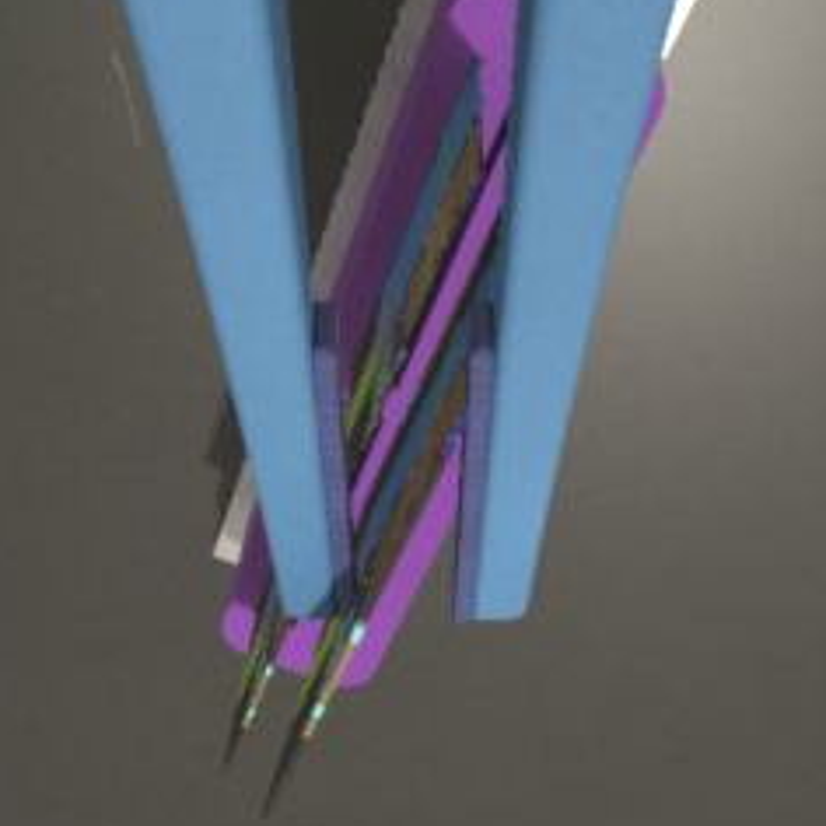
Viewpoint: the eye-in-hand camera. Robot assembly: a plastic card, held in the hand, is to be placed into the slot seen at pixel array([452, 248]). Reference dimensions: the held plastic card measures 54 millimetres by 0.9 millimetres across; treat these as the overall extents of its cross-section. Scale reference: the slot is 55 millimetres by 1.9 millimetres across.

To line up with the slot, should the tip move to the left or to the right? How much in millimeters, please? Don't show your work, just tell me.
2.8 mm right
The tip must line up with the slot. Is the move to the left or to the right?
right
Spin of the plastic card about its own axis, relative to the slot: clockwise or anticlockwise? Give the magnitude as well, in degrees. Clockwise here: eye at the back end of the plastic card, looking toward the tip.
1.2 degrees clockwise
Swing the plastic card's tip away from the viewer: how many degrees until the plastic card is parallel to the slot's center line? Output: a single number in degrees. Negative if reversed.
-6.5
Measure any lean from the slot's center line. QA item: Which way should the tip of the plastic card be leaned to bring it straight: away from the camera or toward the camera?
The tip should be leaned 6.5° toward the camera.
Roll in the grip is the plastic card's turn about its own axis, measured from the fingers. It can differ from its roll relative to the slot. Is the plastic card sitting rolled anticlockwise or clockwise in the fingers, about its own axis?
clockwise
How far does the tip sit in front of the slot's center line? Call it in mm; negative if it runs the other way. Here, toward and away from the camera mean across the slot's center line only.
-6.5
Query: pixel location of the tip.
(431,360)
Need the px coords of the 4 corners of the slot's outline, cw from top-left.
(518,80), (529,85), (398,388), (389,384)
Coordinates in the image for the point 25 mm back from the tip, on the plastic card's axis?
(415,419)
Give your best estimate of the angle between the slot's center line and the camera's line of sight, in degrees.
20.2
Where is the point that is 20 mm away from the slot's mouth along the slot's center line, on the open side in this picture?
(451,296)
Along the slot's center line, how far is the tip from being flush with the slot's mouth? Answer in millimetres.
28.8 mm
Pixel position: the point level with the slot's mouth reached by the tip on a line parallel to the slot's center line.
(435,287)
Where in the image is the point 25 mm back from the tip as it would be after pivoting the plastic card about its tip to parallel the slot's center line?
(427,439)
